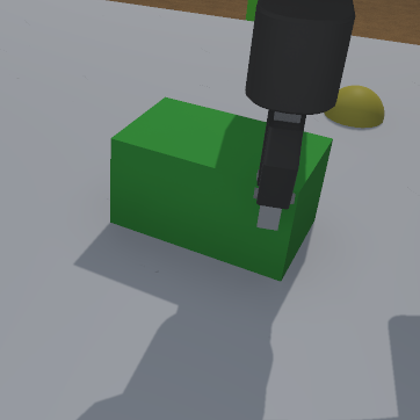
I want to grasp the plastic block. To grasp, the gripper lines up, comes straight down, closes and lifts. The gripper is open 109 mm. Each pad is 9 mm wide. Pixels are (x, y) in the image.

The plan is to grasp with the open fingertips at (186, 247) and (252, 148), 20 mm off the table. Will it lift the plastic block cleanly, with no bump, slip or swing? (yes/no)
yes
